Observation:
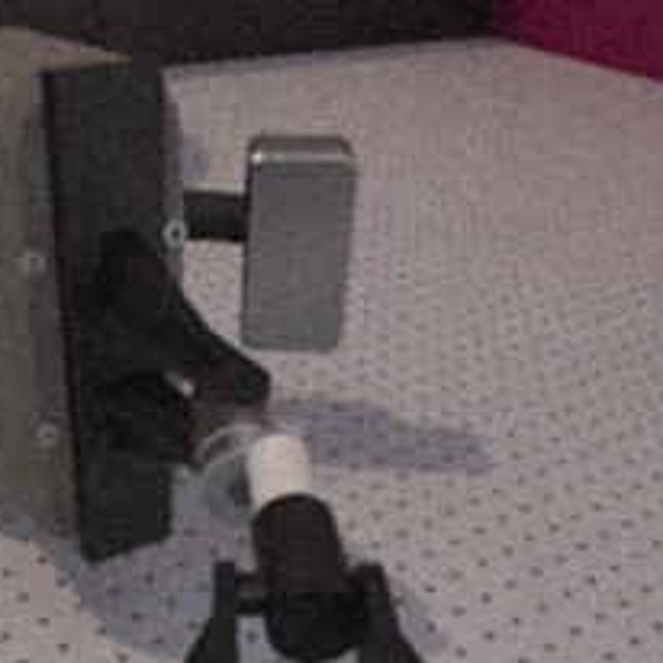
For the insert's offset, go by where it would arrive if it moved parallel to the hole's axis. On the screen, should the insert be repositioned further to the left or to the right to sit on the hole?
It should be repositioned further to the left.

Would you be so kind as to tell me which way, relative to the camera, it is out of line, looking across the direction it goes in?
Toward the camera
